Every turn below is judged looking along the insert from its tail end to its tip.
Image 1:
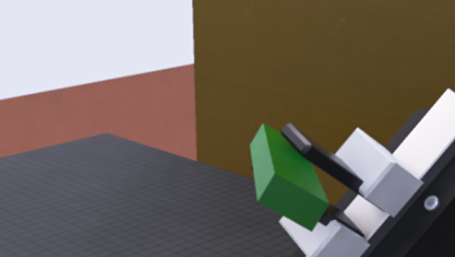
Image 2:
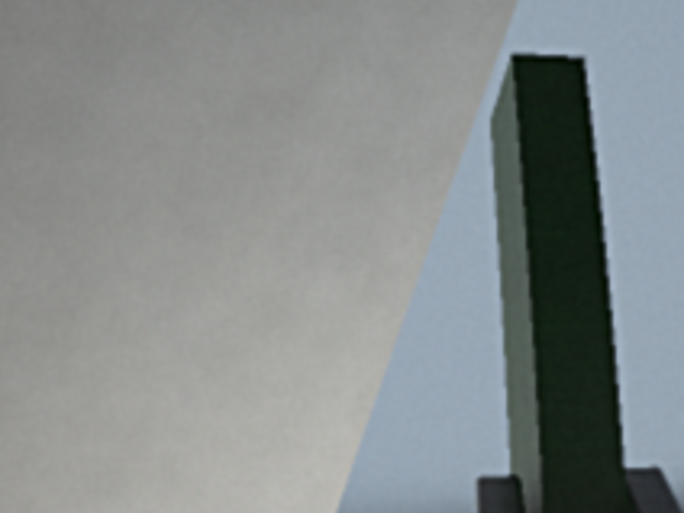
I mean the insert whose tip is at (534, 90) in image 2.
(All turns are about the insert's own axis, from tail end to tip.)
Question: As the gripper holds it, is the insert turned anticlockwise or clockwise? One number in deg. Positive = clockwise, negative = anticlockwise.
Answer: 9
